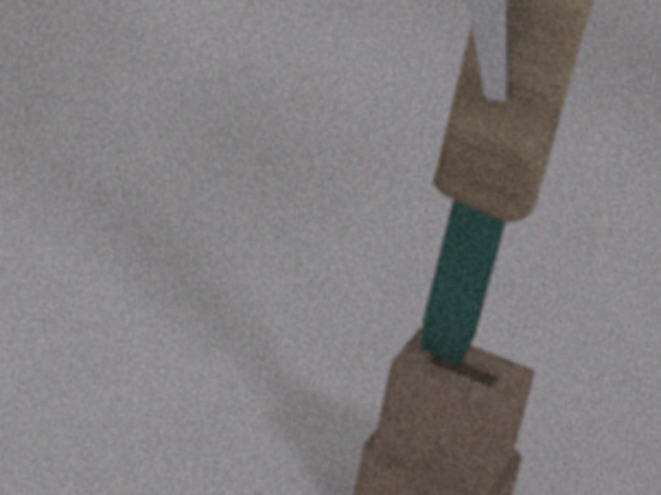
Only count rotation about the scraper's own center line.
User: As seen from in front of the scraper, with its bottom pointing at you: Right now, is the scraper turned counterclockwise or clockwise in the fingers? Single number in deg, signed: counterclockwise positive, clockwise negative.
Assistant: 4
